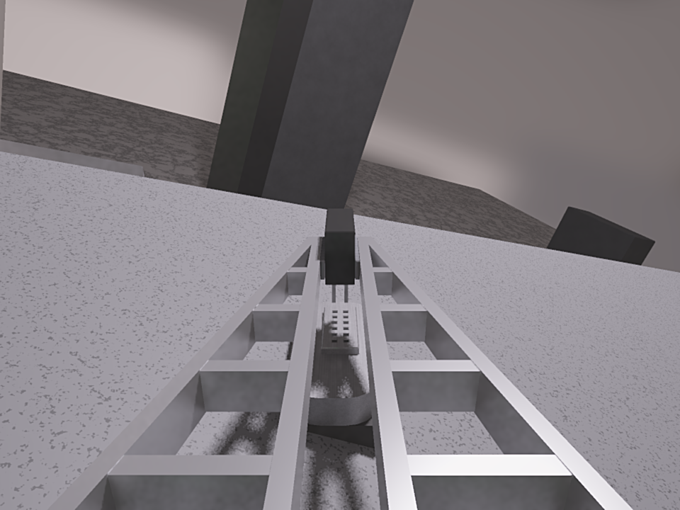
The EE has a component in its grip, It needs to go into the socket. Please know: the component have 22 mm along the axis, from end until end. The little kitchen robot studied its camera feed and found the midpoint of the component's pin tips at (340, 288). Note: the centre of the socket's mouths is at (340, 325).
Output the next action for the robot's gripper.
It's lined up and straight, so guide it straight in.
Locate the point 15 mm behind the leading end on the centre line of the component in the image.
(339, 241)
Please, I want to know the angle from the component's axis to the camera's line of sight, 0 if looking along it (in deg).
64
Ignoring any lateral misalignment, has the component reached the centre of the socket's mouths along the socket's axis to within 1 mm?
No
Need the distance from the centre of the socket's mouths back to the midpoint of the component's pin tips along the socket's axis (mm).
12.8
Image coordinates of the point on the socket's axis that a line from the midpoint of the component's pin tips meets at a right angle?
(340, 288)
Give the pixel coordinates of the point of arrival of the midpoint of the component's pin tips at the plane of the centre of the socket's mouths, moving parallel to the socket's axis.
(340, 325)
